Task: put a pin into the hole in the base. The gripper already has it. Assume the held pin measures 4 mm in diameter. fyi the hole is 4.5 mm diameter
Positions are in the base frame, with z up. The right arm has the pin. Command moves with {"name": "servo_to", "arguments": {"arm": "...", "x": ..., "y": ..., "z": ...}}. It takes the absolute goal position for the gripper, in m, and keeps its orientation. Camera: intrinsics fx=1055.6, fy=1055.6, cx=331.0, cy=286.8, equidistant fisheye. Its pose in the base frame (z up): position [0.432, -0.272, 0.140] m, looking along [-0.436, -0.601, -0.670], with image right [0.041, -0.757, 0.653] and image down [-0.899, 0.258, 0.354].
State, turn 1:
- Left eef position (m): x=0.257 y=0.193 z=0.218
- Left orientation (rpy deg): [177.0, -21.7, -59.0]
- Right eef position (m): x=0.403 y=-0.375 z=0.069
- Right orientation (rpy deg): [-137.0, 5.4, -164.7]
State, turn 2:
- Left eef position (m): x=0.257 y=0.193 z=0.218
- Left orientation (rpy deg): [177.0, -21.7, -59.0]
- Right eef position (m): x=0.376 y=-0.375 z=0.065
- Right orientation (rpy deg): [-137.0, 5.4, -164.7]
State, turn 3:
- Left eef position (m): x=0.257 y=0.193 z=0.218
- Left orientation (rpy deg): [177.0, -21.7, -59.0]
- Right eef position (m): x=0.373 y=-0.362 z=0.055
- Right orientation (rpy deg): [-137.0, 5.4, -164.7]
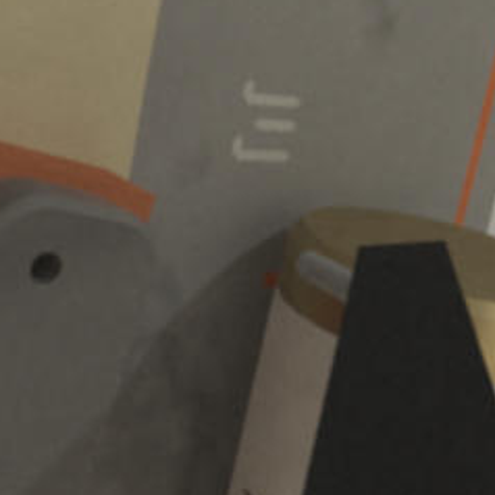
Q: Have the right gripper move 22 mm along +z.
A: {"name": "servo_to", "arguments": {"arm": "right", "x": 0.373, "y": -0.362, "z": 0.077}}
